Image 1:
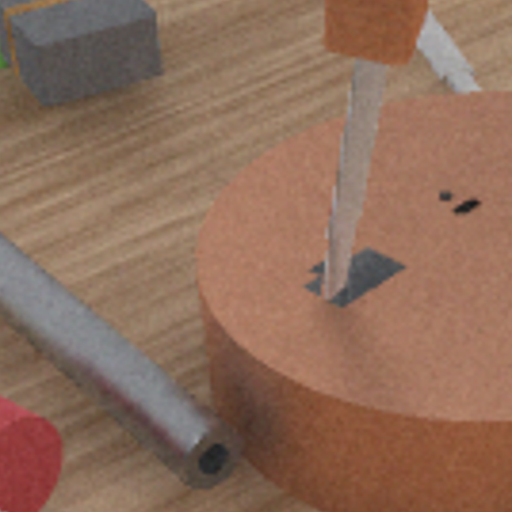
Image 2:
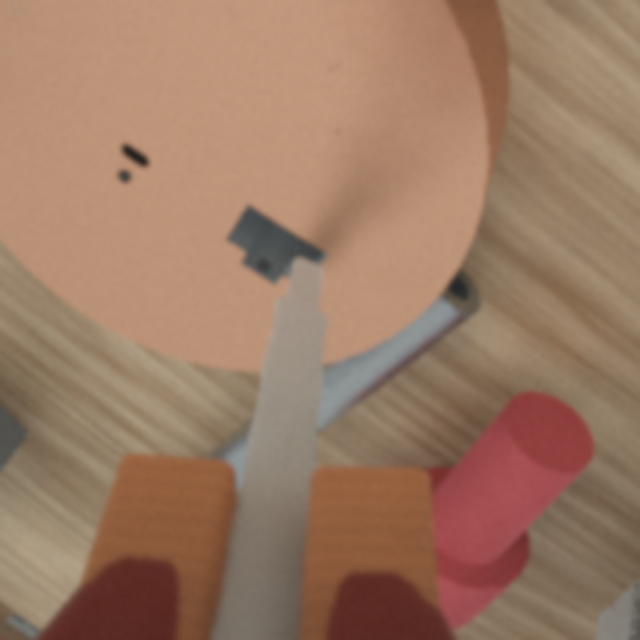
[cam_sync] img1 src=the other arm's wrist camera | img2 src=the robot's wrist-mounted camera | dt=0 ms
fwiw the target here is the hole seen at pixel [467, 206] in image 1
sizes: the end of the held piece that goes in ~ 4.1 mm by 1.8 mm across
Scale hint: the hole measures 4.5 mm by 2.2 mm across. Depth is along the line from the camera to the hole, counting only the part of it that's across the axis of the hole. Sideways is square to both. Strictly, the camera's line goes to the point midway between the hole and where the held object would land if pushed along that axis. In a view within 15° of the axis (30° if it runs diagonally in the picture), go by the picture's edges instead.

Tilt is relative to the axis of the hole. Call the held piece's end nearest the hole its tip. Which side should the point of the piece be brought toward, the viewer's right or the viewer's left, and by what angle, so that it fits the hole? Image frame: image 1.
The viewer's right, 9.3°
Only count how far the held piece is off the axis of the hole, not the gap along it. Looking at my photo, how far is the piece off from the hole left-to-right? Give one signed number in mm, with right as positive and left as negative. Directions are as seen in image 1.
-18.2 mm
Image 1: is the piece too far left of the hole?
yes
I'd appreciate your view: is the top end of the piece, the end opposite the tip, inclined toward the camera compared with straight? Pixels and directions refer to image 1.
Yes
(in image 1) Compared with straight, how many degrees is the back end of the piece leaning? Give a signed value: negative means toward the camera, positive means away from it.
-17.6°
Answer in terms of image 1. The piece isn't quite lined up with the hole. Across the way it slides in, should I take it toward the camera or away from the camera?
away
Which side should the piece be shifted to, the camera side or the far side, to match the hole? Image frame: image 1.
The far side, 19.9 mm.
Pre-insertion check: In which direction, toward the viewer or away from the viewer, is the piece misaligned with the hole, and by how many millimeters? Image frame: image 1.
Toward the viewer, 19.9 mm
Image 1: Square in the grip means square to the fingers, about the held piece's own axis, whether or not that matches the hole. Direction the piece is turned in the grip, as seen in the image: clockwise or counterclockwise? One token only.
clockwise
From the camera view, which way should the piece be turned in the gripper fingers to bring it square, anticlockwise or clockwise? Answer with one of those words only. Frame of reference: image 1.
anticlockwise
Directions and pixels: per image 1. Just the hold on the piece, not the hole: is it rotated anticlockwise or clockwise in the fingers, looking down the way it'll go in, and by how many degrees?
Clockwise, 22.0°
